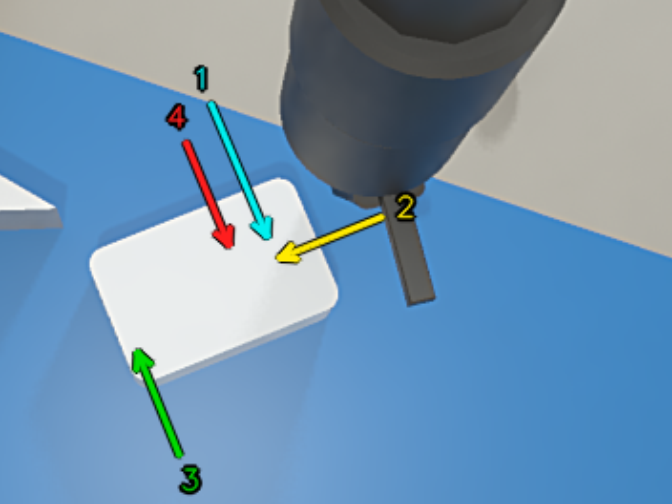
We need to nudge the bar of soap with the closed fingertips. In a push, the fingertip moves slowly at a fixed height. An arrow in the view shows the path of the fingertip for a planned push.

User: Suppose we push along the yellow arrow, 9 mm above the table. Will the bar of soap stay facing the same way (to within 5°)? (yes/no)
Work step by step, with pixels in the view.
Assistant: The push goes from (381, 217) to (280, 257).
In the view, it goes mostly left.
The center of mass is at (212, 285).
The push's line passes through the center of mass.
Pushing left, through the center of mass, slides it with almost no turn.
Answer: yes
